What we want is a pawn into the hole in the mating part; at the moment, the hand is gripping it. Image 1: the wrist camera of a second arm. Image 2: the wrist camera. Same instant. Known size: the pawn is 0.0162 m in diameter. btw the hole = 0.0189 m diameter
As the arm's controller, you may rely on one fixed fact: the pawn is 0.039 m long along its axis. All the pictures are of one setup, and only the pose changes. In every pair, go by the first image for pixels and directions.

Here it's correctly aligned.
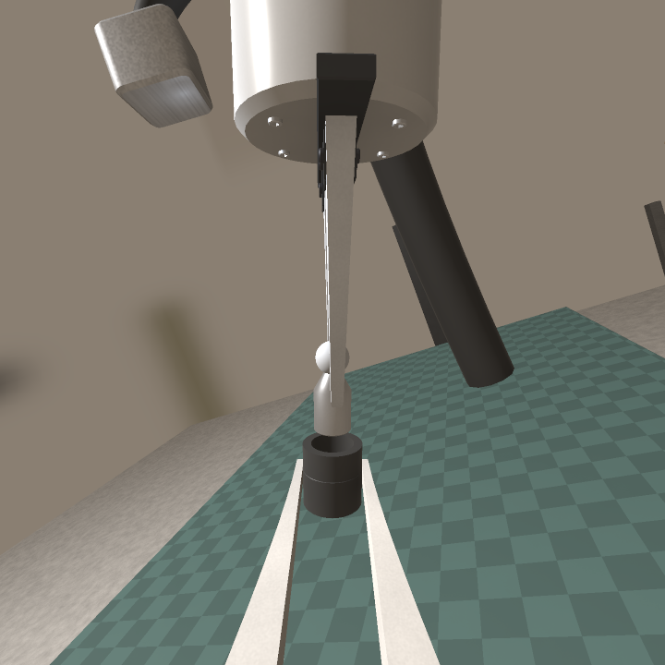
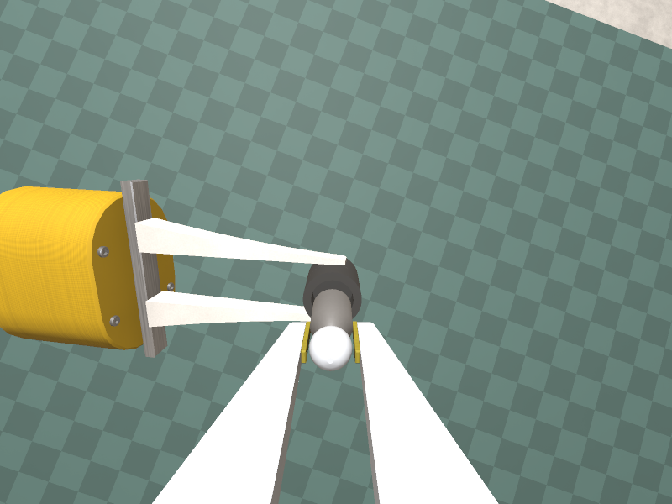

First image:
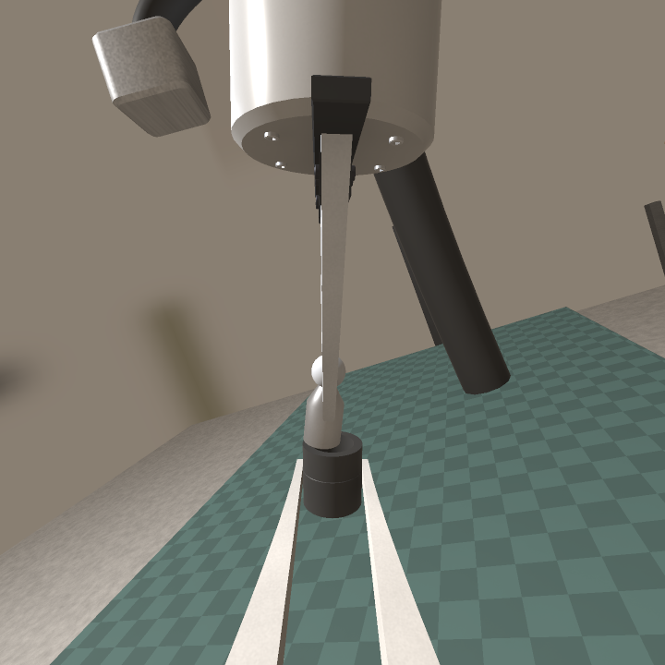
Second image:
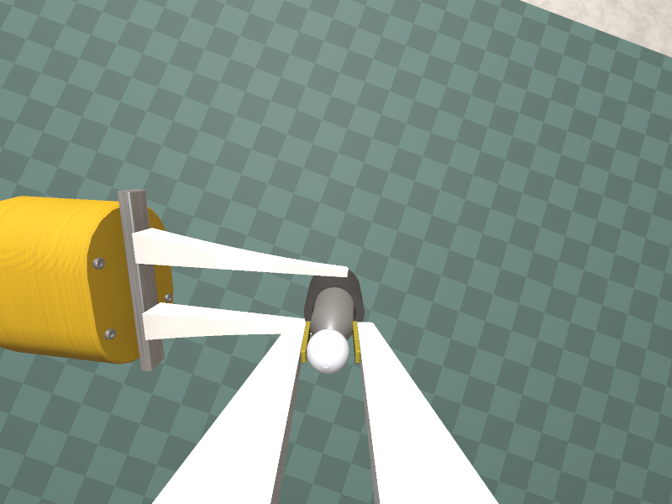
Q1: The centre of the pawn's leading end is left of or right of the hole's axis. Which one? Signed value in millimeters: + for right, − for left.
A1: -4.7

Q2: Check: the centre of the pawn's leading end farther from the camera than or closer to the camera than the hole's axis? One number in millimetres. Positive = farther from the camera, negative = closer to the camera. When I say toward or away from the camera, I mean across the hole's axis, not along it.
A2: 0.1

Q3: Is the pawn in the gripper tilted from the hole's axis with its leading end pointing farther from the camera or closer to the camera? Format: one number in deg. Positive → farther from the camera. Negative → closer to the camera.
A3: 4

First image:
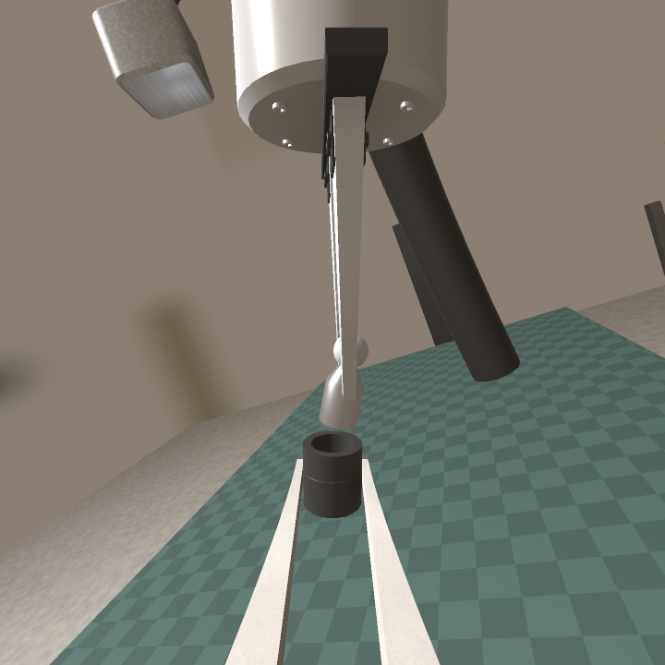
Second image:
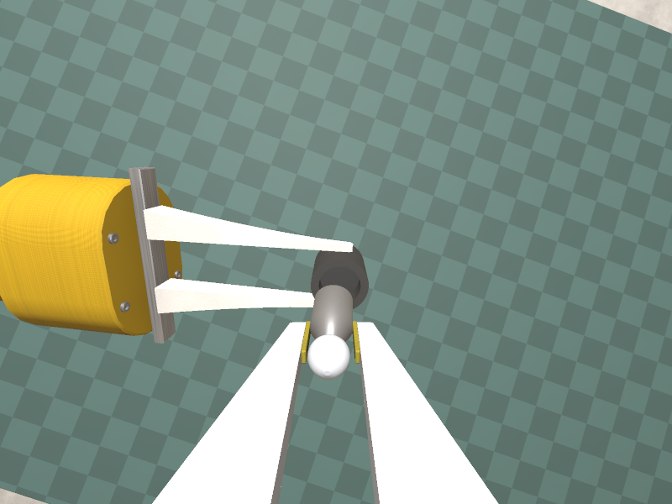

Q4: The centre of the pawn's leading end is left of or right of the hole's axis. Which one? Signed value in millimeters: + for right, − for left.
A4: 2.1

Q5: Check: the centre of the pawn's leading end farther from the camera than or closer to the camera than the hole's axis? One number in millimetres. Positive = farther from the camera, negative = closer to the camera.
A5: -2.5

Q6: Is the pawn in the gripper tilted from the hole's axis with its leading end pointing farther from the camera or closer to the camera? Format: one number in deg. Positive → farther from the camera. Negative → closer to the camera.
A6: 2

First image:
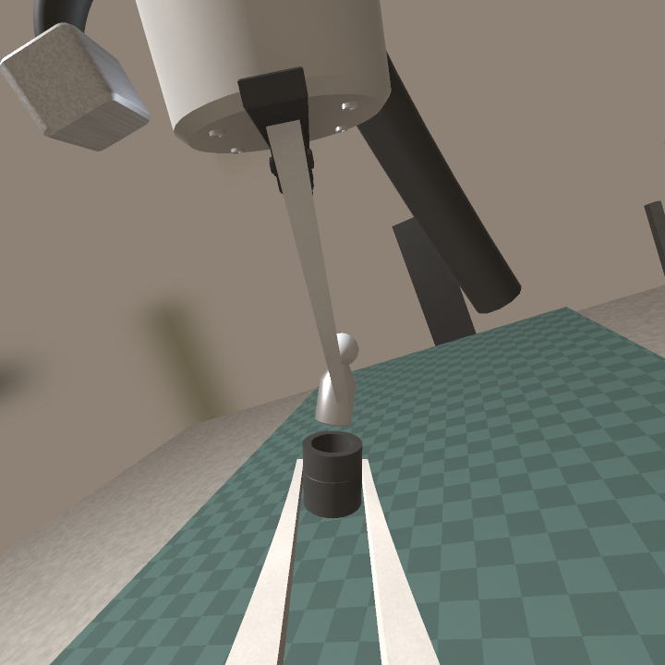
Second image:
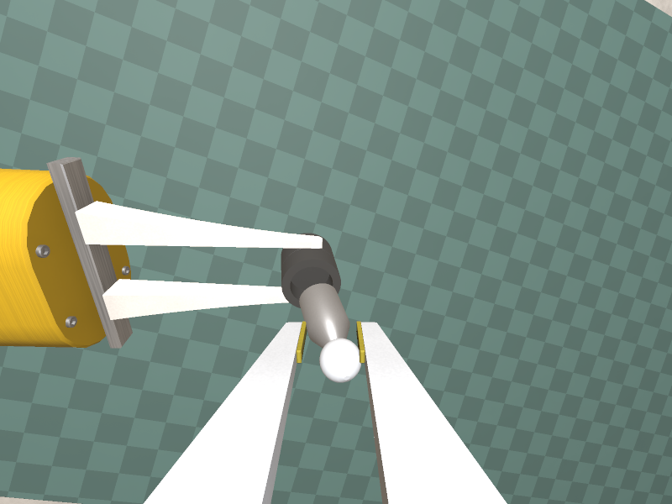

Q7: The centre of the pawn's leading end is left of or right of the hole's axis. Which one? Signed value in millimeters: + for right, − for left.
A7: 0.3

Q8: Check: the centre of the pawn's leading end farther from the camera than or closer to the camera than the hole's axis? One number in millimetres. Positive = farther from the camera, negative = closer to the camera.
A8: 1.8

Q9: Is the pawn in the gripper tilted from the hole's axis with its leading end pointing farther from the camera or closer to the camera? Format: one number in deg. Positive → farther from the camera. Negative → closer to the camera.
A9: -8

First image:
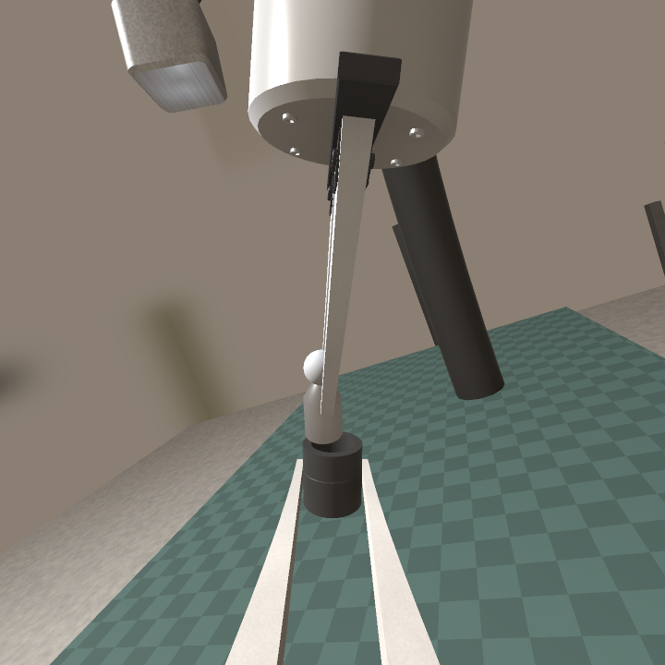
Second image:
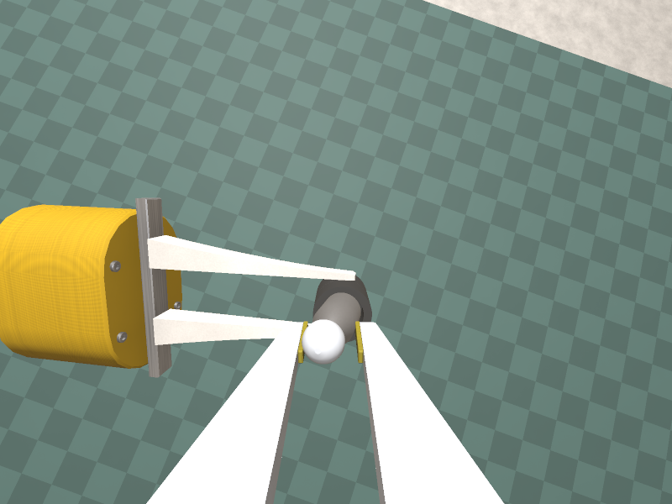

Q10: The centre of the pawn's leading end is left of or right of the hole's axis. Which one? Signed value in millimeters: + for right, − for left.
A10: -3.8

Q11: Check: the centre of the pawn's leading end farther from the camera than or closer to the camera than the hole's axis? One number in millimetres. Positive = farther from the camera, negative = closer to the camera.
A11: -0.2

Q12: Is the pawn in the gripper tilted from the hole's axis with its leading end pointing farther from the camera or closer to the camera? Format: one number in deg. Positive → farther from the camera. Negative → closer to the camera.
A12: 12

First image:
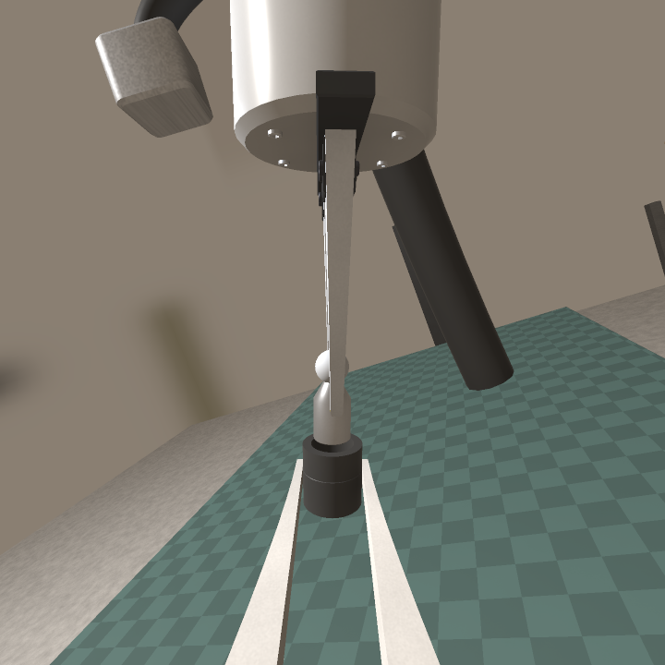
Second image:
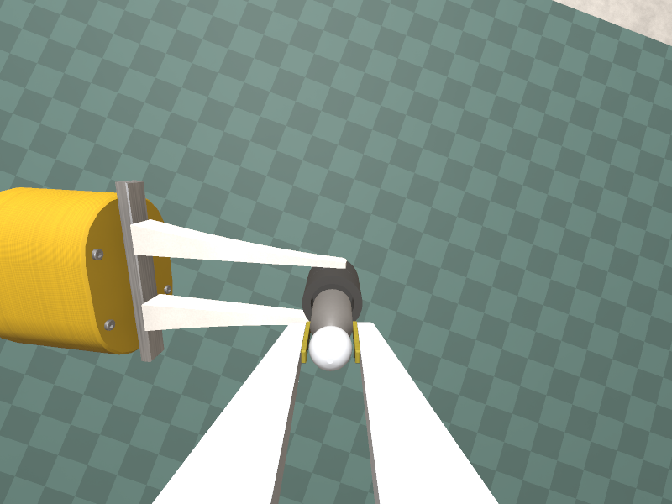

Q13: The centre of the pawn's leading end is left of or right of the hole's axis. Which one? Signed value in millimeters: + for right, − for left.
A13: -0.1

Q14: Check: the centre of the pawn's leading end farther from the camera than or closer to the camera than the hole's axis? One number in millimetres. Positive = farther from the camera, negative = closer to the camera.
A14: 0.0

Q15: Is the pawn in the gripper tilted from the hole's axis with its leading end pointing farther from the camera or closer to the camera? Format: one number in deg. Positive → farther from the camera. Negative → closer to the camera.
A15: 0
